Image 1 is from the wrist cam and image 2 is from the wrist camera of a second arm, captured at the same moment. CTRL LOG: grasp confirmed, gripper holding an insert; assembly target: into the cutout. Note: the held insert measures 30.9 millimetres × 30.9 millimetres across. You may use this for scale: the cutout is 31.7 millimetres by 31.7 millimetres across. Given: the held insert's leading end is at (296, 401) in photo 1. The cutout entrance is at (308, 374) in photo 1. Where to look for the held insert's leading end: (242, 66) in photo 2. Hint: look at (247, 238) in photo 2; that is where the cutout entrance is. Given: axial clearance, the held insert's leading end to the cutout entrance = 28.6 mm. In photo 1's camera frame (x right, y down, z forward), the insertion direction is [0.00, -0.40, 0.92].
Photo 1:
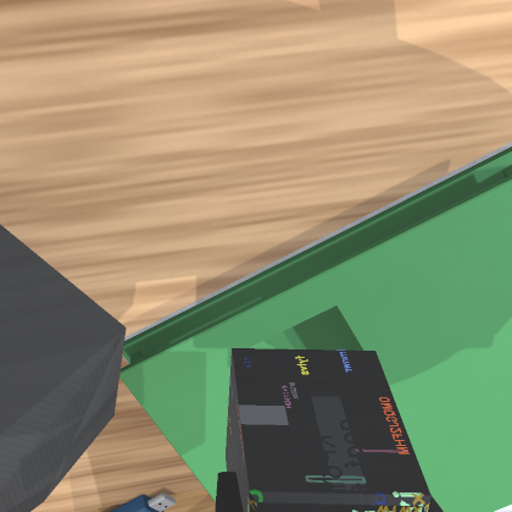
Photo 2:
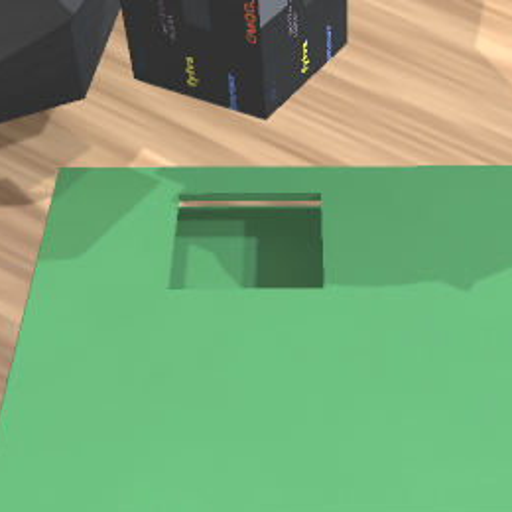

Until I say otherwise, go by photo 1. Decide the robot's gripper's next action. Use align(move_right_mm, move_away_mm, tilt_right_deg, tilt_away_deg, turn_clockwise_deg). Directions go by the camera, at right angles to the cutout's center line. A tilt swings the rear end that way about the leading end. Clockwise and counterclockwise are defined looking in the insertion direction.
align(4.6, 17.7, 2, -1, -31)
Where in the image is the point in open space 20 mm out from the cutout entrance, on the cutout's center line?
(324, 427)
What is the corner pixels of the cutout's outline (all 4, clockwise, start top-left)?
(228, 357), (336, 305), (387, 390), (282, 437)
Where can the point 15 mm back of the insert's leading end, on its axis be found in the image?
(307, 451)
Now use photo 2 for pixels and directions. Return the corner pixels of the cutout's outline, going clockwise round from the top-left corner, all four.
(178, 193), (320, 193), (324, 288), (167, 289)
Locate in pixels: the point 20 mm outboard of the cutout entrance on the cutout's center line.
(243, 156)
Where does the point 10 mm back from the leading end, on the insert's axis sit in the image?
(238, 17)
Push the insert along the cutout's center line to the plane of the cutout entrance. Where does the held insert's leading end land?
(248, 186)
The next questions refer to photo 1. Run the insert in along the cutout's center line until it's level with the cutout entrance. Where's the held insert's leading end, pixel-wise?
(276, 325)
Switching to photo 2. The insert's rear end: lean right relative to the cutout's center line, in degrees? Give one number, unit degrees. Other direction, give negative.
-2
